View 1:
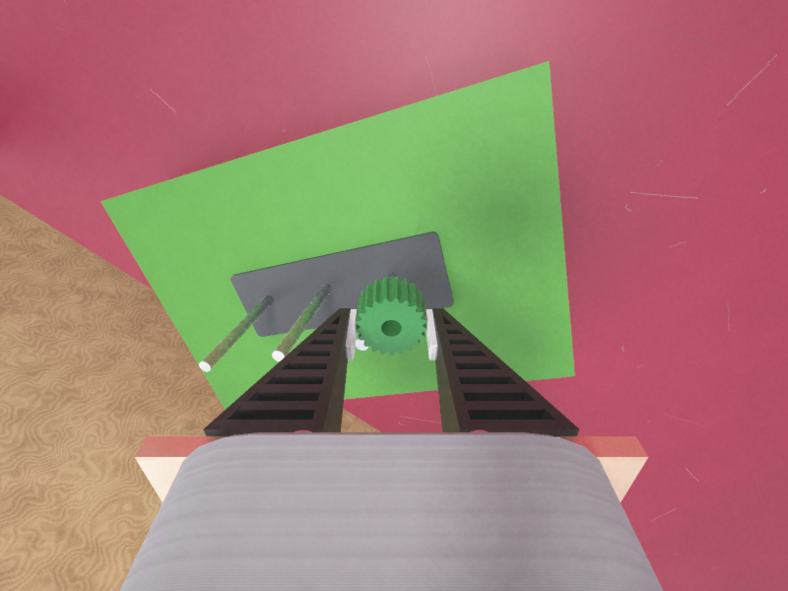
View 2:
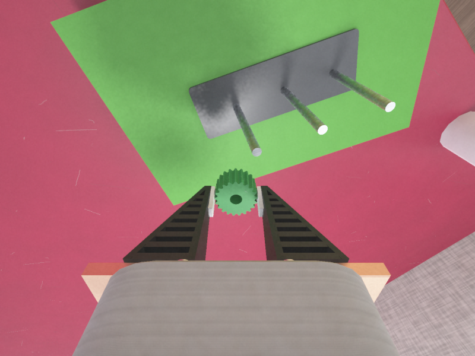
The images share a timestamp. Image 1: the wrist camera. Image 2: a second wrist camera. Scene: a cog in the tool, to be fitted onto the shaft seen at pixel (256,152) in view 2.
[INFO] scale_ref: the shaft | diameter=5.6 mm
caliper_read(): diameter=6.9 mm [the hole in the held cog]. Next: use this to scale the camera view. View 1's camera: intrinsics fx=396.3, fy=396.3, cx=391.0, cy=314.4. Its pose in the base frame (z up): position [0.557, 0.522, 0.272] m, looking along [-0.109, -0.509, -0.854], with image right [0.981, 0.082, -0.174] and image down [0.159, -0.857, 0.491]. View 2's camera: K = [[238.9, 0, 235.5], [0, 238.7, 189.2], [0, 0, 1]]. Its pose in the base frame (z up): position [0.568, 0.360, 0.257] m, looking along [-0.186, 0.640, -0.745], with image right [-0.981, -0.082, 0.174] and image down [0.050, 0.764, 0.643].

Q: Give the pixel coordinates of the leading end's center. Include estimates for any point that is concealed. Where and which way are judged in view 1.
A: [391, 305]

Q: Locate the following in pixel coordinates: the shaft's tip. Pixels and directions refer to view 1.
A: [361, 344]

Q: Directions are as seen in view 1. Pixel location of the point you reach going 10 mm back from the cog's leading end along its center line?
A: [391, 321]

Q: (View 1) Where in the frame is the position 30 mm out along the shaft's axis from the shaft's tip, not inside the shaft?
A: [340, 393]

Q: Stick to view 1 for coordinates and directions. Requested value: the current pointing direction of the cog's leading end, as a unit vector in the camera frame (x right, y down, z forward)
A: [0.00, -0.58, 0.82]

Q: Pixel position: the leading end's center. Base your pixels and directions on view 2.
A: [236, 185]

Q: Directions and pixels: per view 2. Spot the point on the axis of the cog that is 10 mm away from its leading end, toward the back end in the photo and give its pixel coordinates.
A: [236, 195]

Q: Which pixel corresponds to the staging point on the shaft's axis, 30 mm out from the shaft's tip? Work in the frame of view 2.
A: [272, 185]

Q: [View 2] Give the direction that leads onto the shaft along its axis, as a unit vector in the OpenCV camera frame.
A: [-0.17, -0.64, 0.75]

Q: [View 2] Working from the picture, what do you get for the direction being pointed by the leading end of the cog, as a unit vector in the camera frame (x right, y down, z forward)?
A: [0.00, -0.58, 0.82]

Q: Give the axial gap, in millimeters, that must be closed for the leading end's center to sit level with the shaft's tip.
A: 2.5 mm

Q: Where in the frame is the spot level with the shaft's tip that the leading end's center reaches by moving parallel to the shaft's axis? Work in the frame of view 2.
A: [235, 182]

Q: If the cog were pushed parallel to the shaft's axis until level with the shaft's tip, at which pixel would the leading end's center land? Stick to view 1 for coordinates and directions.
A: [392, 301]

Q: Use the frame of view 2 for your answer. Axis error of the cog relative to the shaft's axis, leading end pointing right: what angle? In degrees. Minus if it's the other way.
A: 8

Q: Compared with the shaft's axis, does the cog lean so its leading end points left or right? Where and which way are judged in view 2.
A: right

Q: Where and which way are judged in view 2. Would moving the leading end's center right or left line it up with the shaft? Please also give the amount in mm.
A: right, 18.1 mm

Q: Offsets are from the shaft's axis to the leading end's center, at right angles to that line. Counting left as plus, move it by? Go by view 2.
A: -18.1 mm

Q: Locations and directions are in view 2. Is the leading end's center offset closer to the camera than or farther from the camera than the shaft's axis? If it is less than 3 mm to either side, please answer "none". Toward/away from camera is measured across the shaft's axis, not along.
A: farther

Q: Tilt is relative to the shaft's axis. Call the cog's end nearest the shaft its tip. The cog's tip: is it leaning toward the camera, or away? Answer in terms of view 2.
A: away

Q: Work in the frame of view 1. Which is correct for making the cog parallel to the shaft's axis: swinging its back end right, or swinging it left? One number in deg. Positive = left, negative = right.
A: 11

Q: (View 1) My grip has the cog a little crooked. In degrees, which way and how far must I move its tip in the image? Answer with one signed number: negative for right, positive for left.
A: -11°
